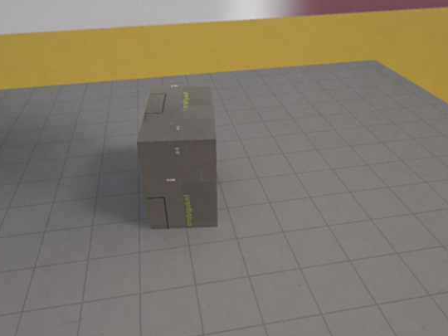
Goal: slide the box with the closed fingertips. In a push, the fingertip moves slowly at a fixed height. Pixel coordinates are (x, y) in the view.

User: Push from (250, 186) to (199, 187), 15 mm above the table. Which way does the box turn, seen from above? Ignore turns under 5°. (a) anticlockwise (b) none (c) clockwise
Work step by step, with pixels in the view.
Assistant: In the view, it goes mostly left.
The center of mass is at (183, 153). Projected to the push's height, it's at (184, 173).
The push's line passes below the center of mass.
Pushing left, below the center of mass, turns it clockwise.
Answer: c
